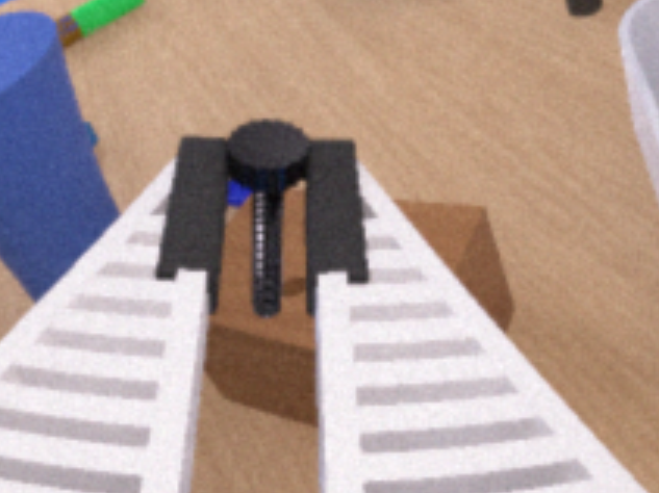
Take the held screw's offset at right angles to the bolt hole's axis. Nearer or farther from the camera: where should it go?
farther
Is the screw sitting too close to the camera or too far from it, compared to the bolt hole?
Too close
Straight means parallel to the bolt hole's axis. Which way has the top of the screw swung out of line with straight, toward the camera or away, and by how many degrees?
Toward the camera, 8°
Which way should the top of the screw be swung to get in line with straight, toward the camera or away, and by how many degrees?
Away from the camera, 8°
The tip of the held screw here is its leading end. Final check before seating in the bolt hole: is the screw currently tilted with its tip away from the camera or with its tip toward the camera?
It is tilted with its tip 8° away from the camera.
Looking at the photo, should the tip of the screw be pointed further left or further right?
It should be pointed further right.
